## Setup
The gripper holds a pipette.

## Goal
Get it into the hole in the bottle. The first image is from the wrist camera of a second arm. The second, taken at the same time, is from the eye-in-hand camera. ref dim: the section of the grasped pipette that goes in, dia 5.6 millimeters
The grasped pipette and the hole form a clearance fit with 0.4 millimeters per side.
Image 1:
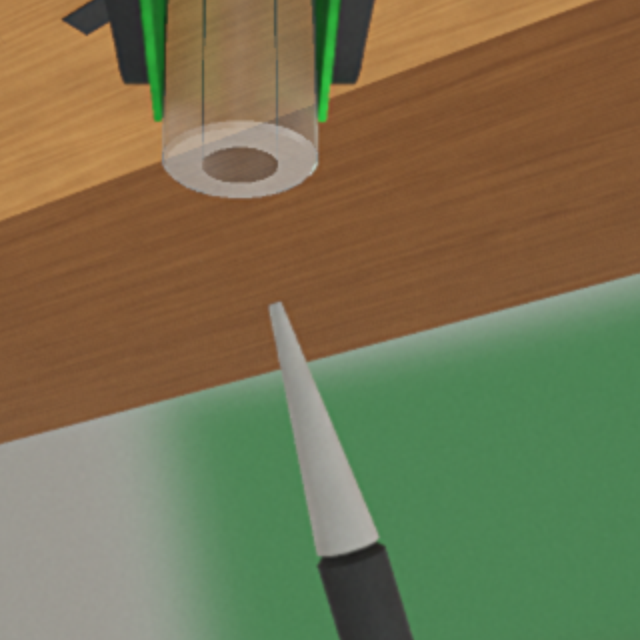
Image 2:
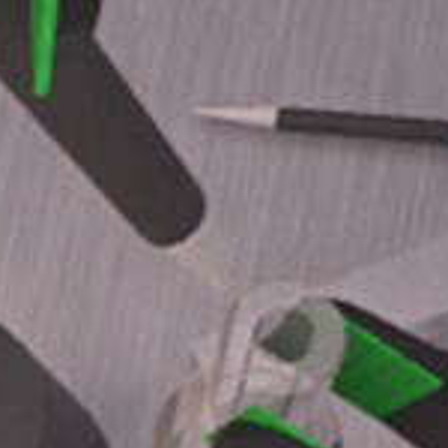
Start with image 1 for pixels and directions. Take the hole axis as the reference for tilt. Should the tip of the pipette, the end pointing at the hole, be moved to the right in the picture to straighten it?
Yes

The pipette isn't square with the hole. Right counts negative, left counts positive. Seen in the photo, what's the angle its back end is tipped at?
-17°

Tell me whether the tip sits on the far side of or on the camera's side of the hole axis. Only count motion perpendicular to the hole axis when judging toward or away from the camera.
Far side

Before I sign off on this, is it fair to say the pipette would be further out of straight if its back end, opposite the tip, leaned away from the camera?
Yes

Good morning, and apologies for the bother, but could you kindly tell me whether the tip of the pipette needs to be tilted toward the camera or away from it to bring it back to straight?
Away
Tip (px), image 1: (274, 304)
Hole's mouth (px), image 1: (240, 165)
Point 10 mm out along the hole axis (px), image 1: (240, 280)
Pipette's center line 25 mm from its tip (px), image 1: (357, 577)
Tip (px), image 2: (233, 291)
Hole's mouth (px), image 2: (284, 335)
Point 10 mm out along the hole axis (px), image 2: (299, 291)
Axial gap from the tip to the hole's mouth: 10 mm
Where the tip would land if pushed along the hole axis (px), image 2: (223, 335)
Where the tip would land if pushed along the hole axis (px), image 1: (273, 195)

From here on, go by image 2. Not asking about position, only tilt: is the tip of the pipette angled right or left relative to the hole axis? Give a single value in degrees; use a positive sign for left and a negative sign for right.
-16

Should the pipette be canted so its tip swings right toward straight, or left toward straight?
Left
